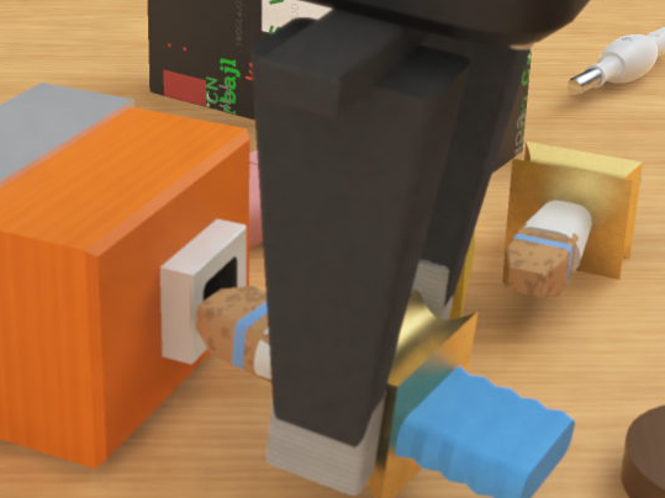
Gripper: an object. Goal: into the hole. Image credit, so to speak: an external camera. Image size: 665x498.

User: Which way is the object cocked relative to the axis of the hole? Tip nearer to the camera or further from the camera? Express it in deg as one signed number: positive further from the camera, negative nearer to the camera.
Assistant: 5
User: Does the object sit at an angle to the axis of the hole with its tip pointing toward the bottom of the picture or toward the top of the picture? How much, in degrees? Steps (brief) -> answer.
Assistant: Tip at [209, 309]
50 mm back along its center line: [421, 406]
If it were straight, that would be at [441, 366]
The difference has a component of 42.9 px toward the bottom of the picture
At about 5.34 px/mm, that's 42.9 / 5.34 = 8.0 mm
Its back end leans asin(8.0 / 50) = 9° that way, so its tip points toward the top of the picture
Final answer: Up, 9 degrees
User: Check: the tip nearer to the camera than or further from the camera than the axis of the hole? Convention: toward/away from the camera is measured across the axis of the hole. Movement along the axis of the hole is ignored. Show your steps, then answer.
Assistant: Tip at [209, 309], hole at [220, 293]
Gap along the axis ≈ 2.9 mm
Pushed straight in, it lands at [197, 306]
Its miss has a component of 19.7 px nearer to the camera
Scale that way ≈ 1.94 px/mm
Offset = 19.7 / 1.94 = 10.2 mm
Final answer: Nearer
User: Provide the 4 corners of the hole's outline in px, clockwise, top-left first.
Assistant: [204, 286], [236, 256], [236, 300], [204, 331]
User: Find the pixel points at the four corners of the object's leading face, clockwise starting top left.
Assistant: [197, 305], [222, 288], [221, 312], [195, 330]
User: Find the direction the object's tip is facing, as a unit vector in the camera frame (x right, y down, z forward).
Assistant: [-0.83, -0.30, 0.47]
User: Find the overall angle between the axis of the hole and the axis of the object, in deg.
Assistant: 11 degrees
